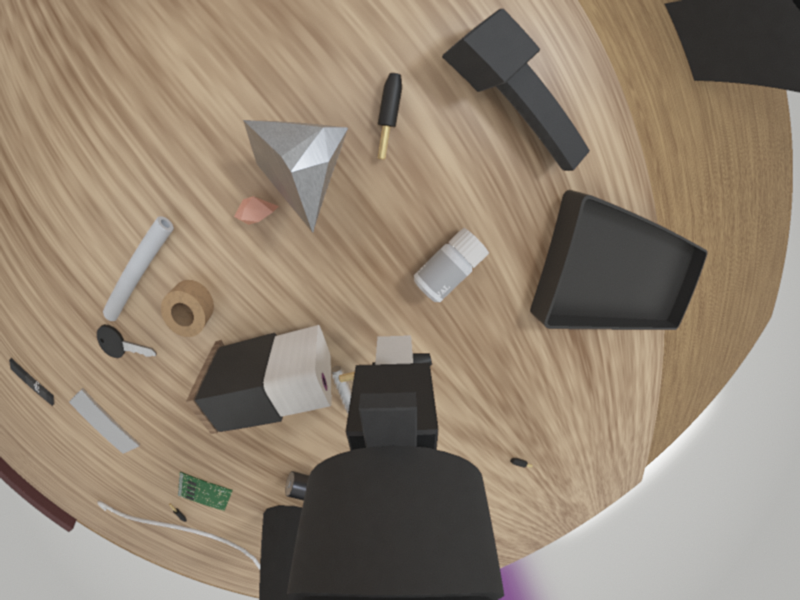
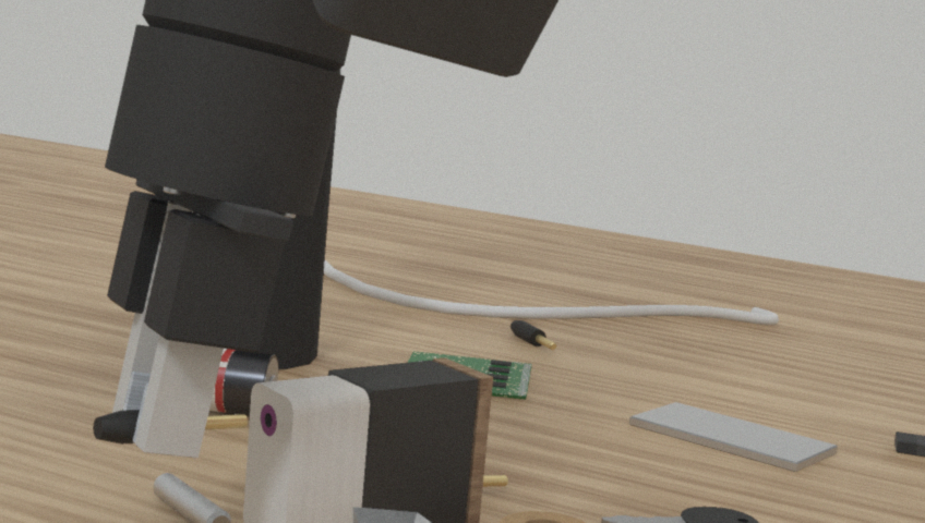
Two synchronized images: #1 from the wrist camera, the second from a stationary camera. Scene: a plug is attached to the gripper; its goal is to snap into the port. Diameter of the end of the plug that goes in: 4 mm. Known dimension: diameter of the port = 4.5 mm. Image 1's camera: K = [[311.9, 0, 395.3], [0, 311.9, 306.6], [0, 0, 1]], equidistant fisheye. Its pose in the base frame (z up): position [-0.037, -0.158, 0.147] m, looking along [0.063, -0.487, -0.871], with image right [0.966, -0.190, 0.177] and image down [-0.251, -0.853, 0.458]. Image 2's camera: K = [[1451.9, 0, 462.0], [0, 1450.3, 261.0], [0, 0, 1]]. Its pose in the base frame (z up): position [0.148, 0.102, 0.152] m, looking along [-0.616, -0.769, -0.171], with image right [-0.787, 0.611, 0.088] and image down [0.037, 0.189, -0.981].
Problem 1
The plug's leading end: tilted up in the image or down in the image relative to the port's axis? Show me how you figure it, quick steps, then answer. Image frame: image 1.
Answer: Leading end at (339, 378)
30 mm back along its center line: (398, 366)
If it were straight, that would be at (397, 363)
The difference has a component of 2.5 px down in the image
At about 2.02 px/mm, that's 2.5 / 2.02 = 1.2 mm
Its tail end leans asin(1.2 / 30) = 2° that way, so its leading end points up in the image
So: up
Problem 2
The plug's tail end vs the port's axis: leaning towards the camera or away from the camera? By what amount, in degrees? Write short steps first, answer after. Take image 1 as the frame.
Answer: If it were straight, the plug would be seen about 80° from end-on
It's seen about 78° from end-on
Its tail end leans 80 - 78 = 2° towards the camera, so its leading end points away from the camera
So: towards, 2 degrees
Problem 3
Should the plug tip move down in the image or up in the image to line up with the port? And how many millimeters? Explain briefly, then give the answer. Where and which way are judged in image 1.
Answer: Leading end at (339, 378), port at (324, 381)
Gap along the axis ≈ 7.8 mm
Pushed straight in, it lands at (324, 382)
Its miss has a component of 0.7 px down in the image
Scale that way ≈ 1.99 px/mm
Offset = 0.7 / 1.99 = 0.4 mm
So: up, 0.4 mm
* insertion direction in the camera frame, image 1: [-0.97, 0.25, -0.06]
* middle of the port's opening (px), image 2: (268, 420)
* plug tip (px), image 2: (245, 421)
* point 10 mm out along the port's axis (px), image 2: (238, 423)
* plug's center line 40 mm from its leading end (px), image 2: (119, 427)
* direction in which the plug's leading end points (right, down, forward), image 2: [0.78, 0.03, 0.62]
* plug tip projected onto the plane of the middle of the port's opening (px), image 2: (268, 418)
